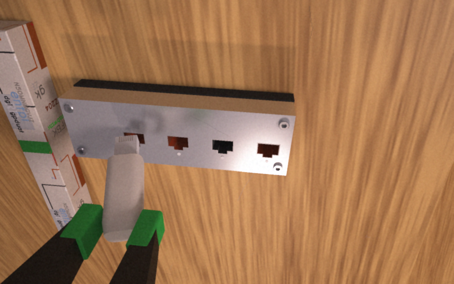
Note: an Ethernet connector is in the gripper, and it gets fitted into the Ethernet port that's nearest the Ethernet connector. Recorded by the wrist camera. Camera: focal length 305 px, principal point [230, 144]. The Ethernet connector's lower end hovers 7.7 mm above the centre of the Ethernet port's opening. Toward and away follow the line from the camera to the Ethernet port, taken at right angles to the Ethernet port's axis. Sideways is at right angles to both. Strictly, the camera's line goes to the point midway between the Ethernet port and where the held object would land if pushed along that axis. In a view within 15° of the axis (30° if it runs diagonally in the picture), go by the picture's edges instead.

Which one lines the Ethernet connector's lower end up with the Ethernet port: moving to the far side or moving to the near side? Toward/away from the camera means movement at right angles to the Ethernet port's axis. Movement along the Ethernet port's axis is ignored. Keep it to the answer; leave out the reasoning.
far side
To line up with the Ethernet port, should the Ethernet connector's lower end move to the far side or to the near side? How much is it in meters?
far side, 0.003 m
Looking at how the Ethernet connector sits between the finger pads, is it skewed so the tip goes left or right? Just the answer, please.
left
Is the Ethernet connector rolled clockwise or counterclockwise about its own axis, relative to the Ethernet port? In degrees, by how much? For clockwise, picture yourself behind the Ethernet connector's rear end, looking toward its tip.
0 degrees
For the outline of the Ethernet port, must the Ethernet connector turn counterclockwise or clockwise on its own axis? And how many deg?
0 degrees
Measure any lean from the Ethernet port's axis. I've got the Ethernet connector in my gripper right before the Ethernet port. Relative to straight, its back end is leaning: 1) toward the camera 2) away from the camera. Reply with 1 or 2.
2
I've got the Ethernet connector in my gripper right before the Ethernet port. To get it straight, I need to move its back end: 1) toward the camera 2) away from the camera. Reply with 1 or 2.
1
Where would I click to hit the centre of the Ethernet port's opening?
[134, 138]
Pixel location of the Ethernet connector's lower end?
[127, 139]
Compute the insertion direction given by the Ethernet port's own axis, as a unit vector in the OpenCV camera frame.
[0.11, -0.55, 0.83]
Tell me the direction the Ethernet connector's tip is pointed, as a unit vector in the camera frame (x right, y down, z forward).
[-0.16, -0.79, 0.59]
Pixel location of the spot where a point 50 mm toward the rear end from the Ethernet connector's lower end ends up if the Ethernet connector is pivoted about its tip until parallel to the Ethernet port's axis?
[82, 202]
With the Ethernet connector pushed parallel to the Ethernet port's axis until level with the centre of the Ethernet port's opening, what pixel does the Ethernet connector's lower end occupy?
[132, 132]
